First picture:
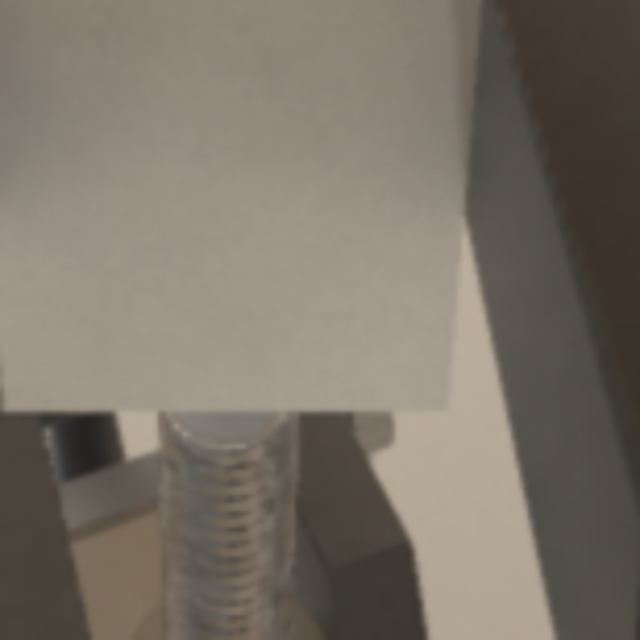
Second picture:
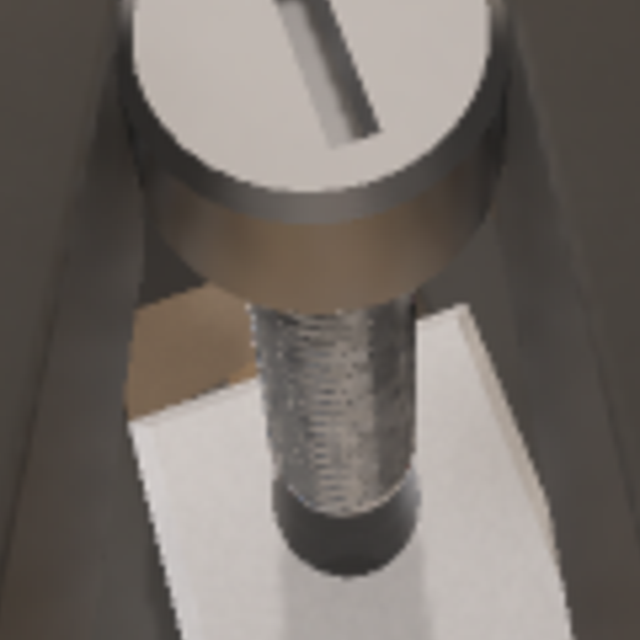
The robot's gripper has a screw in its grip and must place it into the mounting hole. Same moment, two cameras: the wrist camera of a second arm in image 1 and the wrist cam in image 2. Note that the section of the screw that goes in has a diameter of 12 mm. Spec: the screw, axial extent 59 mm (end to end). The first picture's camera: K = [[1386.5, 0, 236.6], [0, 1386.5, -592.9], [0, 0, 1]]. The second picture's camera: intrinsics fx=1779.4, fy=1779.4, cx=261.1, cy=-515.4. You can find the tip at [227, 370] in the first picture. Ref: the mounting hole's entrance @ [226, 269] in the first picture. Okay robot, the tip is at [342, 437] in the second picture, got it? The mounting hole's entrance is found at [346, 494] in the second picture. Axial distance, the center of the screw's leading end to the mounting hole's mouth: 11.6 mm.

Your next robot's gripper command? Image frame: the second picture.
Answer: It's lined up and straight, so guide it straight in.
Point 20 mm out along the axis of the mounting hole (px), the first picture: [227, 437]
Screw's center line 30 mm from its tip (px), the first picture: [227, 599]
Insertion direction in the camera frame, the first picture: [0.00, -0.93, -0.36]
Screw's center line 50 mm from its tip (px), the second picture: [316, 105]
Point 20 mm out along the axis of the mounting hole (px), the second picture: [339, 394]
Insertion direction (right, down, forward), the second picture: [0.06, 0.75, 0.66]
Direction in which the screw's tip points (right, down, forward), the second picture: [0.06, 0.75, 0.66]
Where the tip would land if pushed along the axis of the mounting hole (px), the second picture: [346, 493]
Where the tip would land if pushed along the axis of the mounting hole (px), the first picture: [227, 270]
